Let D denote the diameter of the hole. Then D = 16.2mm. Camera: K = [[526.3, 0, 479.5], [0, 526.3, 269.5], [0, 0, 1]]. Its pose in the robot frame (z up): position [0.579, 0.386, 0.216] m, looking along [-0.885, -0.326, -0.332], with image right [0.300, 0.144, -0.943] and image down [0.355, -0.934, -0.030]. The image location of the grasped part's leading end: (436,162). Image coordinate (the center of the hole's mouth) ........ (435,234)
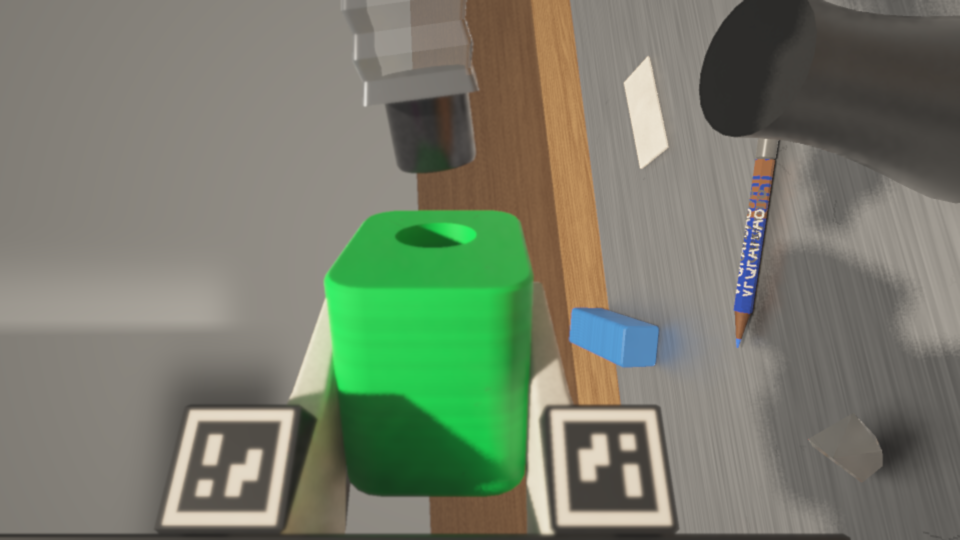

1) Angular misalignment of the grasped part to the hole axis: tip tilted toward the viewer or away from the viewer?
away
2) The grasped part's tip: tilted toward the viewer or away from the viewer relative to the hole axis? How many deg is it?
4.0 degrees away
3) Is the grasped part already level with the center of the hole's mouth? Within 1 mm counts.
no
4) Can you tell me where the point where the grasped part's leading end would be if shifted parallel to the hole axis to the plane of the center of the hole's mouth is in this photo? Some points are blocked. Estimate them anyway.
(438,226)
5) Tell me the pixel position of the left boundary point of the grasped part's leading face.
(399,167)
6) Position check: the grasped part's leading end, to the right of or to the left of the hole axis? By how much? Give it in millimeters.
0.7 mm right
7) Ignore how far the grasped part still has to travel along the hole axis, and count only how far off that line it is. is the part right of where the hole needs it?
yes
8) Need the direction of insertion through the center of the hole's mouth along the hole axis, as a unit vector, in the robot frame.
[0.00, -0.99, -0.15]
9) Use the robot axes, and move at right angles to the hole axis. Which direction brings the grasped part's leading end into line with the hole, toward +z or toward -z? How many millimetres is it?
1.8 mm +z
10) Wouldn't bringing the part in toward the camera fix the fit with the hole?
Yes
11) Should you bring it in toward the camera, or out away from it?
In toward the camera
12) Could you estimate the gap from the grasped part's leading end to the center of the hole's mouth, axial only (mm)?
13.4
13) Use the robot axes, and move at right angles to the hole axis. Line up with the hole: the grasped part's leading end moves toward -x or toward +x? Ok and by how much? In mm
5.3 mm +x
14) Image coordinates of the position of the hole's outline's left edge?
(395,235)
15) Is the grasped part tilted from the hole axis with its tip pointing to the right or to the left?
right
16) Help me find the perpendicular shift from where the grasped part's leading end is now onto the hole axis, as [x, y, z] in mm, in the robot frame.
[5.3, -0.3, 1.8]
